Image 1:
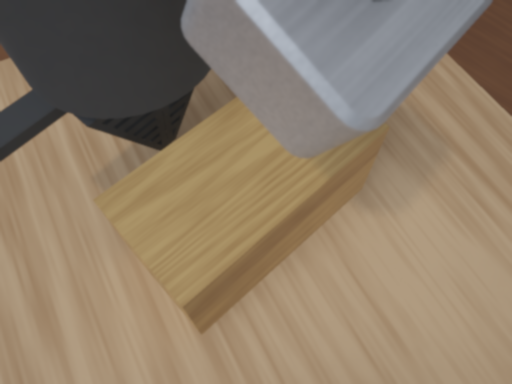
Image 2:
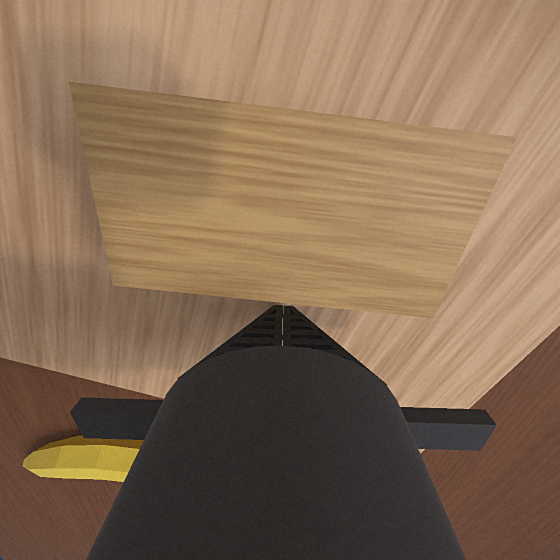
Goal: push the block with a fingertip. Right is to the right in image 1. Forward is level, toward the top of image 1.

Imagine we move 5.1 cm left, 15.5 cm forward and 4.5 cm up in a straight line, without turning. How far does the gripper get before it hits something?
All the way
